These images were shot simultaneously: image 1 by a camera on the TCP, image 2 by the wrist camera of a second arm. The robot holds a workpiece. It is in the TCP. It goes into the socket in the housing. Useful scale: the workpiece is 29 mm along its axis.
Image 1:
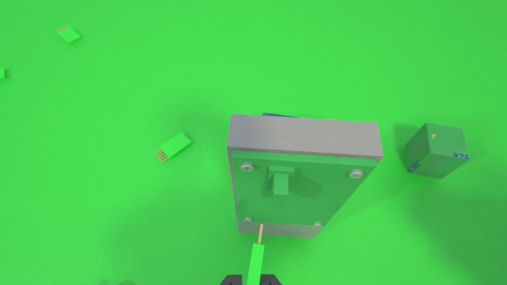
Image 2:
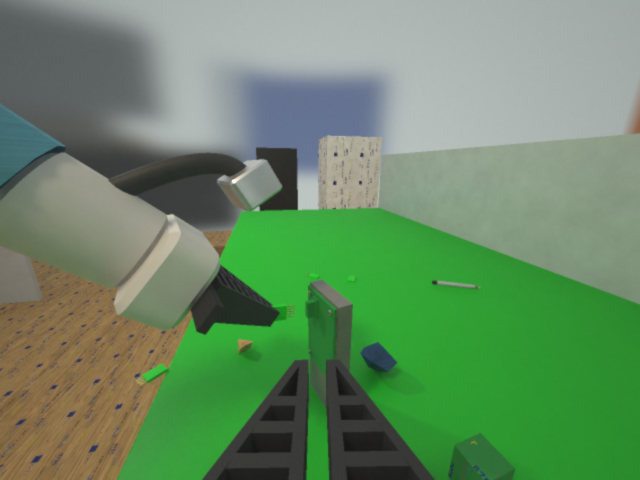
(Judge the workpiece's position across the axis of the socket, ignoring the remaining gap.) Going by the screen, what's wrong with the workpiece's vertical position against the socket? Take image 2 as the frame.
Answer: It's high
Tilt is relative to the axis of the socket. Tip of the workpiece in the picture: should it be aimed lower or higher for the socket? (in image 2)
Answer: higher
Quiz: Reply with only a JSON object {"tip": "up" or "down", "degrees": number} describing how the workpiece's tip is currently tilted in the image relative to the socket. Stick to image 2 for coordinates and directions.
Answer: {"tip": "down", "degrees": 7}
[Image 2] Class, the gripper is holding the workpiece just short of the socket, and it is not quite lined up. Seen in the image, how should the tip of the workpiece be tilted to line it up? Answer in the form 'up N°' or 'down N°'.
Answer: up 7°
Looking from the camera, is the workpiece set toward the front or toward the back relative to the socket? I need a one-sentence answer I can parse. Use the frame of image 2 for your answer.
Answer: It is set toward the back.
